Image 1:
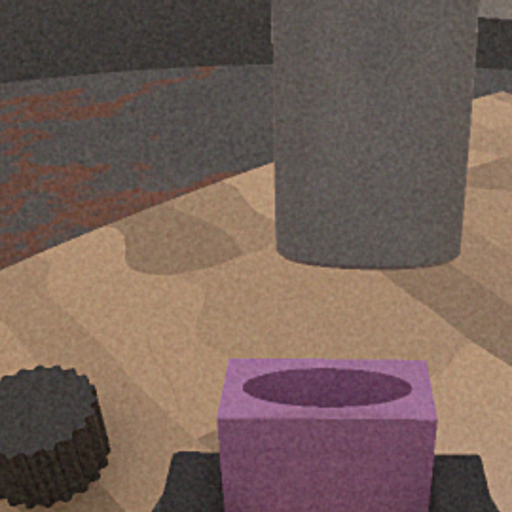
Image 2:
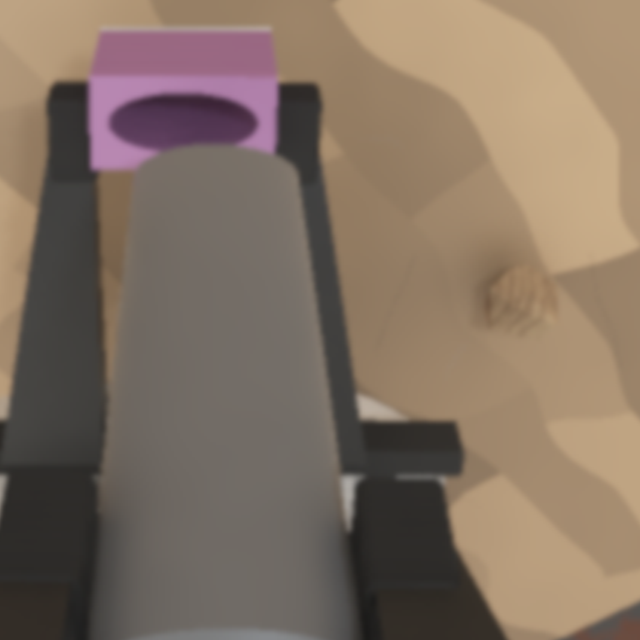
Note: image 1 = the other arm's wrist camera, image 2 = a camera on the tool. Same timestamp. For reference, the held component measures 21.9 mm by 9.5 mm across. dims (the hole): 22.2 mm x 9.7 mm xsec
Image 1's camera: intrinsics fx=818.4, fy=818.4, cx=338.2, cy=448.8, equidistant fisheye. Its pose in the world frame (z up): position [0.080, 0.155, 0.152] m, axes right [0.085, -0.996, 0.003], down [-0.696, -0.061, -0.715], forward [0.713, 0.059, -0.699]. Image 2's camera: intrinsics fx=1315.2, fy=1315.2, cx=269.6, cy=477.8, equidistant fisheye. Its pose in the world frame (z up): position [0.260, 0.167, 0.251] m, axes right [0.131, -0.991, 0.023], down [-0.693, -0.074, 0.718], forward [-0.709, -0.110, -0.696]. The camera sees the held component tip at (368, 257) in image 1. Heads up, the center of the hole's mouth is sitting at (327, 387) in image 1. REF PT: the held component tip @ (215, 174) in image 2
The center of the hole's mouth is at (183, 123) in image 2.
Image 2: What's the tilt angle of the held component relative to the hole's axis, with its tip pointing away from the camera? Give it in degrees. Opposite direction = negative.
0
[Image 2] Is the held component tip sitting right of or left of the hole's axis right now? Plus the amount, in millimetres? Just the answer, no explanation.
right, 4.7 mm
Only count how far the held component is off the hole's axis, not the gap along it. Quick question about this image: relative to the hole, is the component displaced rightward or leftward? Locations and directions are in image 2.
It's displaced rightward.
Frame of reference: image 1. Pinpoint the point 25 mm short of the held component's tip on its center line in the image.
(374, 47)
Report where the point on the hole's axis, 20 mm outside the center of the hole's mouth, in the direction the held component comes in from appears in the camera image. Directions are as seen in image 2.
(180, 179)
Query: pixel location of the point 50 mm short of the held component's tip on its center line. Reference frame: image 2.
(219, 377)
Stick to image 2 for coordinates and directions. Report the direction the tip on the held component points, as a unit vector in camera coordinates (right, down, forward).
[-0.04, -0.61, 0.79]
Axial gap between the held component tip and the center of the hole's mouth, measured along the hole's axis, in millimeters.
18.2 mm
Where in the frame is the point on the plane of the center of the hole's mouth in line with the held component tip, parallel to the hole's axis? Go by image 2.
(215, 123)
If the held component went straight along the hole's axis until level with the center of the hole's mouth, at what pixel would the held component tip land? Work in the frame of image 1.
(363, 387)
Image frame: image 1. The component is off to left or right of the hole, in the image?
Right
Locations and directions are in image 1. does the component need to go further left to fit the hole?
yes
